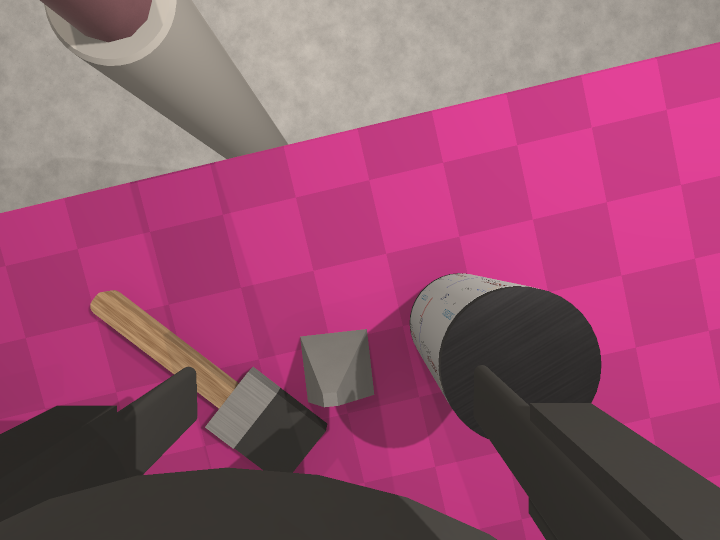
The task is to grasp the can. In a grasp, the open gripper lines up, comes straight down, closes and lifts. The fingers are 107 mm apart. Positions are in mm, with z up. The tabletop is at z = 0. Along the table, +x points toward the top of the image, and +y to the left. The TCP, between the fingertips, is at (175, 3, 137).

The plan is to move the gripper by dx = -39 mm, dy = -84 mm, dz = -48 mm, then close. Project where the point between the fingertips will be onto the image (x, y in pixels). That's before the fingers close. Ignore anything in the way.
(503, 433)

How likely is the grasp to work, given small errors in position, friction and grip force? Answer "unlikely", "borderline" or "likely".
unlikely

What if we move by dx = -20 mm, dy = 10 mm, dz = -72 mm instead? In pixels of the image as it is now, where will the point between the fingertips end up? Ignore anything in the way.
(326, 380)

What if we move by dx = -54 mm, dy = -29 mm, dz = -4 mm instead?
(407, 522)

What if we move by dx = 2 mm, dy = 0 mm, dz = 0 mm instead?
(335, 388)

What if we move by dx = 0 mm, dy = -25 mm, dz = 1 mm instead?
(399, 394)

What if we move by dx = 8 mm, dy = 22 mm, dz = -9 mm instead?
(283, 367)

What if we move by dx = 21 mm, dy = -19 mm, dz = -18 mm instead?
(382, 331)

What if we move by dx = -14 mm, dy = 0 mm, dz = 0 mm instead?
(335, 429)
